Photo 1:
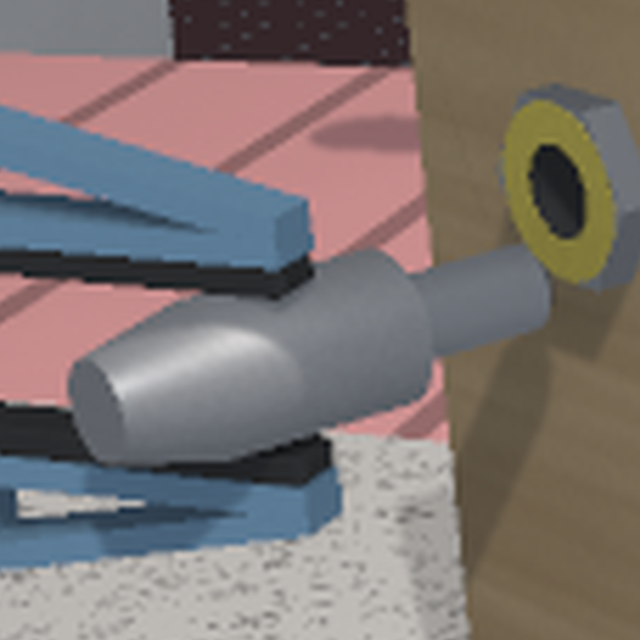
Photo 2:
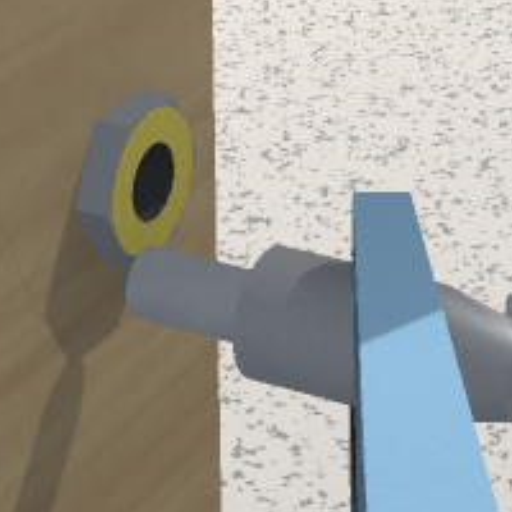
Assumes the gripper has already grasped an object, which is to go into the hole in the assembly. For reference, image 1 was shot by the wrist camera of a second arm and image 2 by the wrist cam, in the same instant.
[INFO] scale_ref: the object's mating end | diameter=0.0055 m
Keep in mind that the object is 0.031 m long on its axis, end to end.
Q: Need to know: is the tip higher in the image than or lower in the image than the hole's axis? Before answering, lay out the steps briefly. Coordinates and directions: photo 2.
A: Tip at (135, 279), hole at (153, 182)
Gap along the axis ≈ 0.1 mm
Pushed straight in, it lands at (133, 279)
Its miss has a component of 98.8 px down in the image
Scale that way ≈ 13.48 px/mm
Offset = 98.8 / 13.48 = 7.3 mm
=> Lower
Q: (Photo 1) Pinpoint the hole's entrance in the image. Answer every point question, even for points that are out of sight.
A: (558, 192)
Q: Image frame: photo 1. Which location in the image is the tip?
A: (535, 284)
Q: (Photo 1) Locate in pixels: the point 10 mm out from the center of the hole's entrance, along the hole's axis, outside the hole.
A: (422, 229)
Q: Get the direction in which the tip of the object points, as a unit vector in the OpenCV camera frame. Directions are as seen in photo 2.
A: [-0.89, -0.20, 0.42]
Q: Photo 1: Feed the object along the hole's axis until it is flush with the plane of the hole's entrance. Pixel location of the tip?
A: (537, 283)
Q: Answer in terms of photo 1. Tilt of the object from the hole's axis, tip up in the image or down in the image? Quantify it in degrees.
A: 0°
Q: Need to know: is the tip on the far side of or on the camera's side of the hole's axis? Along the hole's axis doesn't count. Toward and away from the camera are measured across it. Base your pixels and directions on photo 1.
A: Far side
